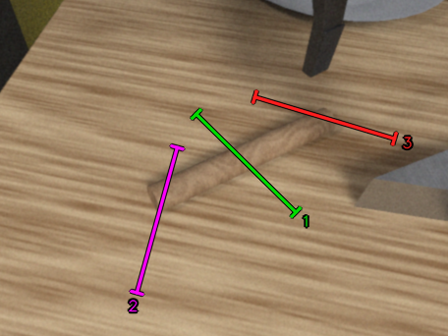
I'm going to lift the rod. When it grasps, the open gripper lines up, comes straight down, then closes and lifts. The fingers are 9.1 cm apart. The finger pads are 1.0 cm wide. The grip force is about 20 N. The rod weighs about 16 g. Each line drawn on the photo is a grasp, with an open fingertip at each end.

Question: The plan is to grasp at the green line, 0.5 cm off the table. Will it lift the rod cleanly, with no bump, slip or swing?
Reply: Yes
